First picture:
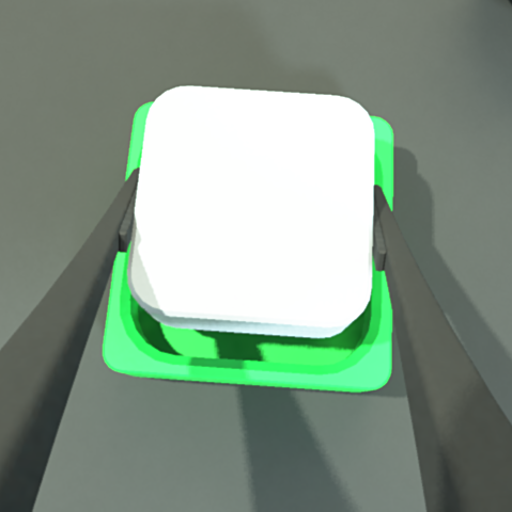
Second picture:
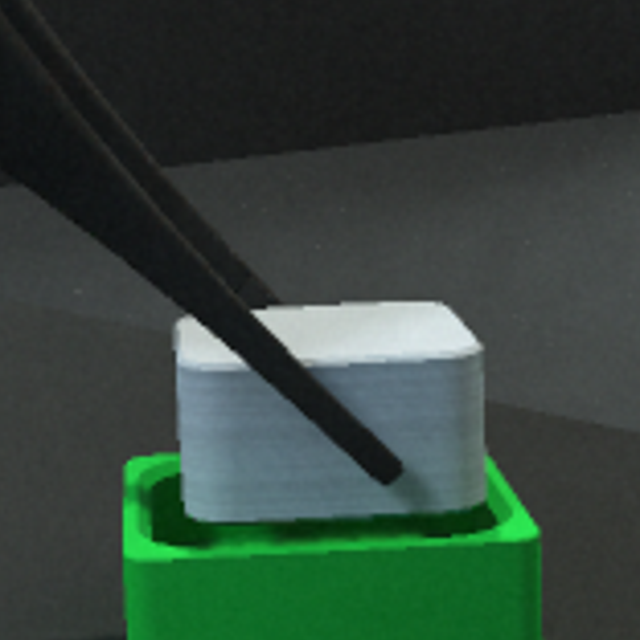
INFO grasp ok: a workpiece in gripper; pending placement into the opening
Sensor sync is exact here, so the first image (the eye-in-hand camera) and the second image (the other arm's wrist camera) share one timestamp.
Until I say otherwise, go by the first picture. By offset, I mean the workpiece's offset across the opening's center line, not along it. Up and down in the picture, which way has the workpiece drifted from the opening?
Up

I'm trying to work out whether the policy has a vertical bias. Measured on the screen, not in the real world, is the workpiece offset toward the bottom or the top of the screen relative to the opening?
Top

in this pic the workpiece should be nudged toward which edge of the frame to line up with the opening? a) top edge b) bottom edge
b
